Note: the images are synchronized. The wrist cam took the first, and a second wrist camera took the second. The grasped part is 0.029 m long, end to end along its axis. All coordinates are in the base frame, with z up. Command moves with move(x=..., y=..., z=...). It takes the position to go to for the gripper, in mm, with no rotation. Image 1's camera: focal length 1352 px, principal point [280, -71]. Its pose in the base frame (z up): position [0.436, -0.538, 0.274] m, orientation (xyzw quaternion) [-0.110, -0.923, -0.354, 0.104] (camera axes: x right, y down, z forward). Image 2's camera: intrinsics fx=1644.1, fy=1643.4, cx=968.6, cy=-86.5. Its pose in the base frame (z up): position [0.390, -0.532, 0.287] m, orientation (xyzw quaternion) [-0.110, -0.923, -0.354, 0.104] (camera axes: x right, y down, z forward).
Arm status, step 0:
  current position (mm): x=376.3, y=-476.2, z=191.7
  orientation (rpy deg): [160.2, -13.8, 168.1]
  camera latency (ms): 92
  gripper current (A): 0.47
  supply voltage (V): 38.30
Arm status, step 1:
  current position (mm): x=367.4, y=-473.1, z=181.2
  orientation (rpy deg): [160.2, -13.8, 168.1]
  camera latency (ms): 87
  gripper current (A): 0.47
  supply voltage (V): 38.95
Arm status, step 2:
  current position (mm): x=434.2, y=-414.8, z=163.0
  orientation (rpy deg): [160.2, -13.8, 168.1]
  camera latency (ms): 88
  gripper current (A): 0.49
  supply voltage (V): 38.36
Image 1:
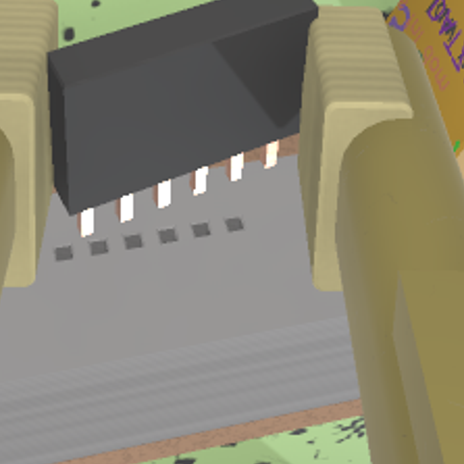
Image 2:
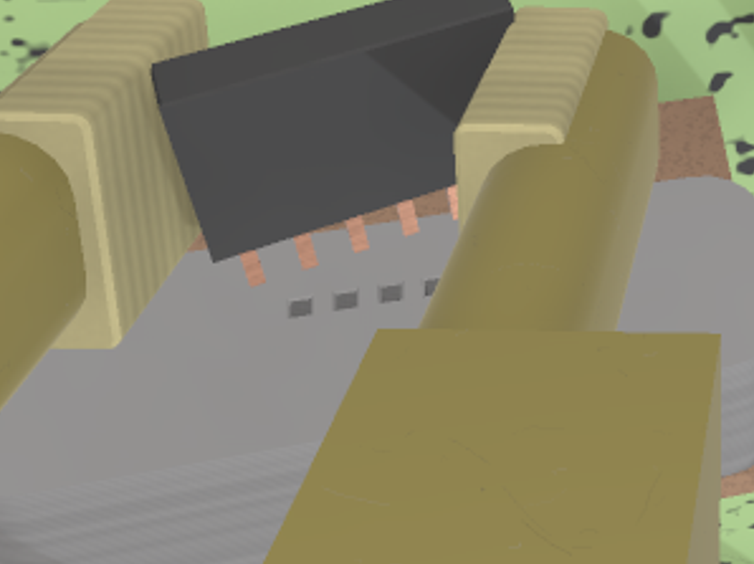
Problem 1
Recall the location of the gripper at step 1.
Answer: x=367.4, y=-473.1, z=181.2
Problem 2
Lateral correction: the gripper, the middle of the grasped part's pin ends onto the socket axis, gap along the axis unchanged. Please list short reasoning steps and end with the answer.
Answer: Now at x=434.2, y=-414.8, z=163.0
Move by x=0.2, y=0.0, z=-14.0
x: 434.2 + 0.2 = 434.4
y: -414.8 + 0.0 = -414.8
z: 163.0 - 14.0 = 149.0
Final answer: move(x=434.4, y=-414.8, z=149.0)
